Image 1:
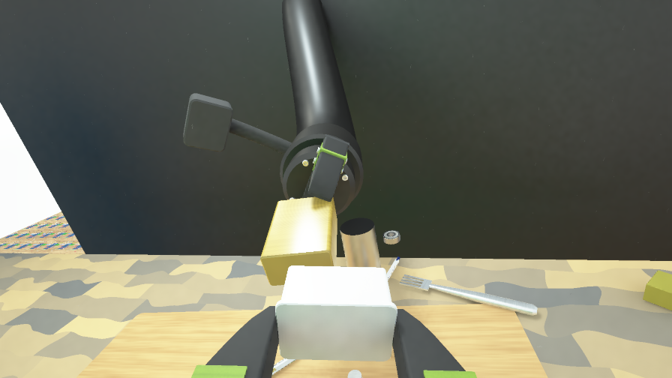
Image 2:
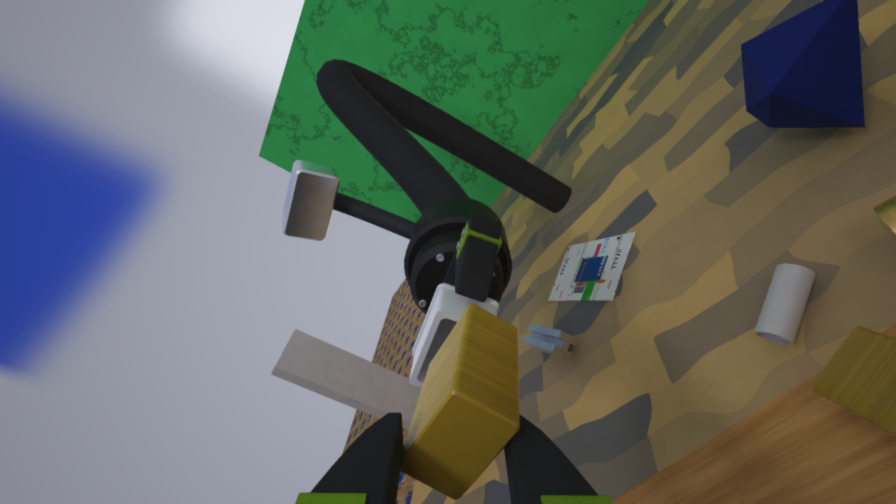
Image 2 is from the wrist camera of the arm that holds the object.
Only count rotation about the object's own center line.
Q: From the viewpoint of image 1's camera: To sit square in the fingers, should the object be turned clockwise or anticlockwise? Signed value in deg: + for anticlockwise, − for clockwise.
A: -29

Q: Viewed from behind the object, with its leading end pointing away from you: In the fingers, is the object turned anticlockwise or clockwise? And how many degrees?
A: Clockwise, 29°

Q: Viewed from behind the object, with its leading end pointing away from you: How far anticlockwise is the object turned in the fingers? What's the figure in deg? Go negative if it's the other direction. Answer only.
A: -29

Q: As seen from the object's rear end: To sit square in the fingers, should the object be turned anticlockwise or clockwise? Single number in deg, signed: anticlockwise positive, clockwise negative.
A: 29
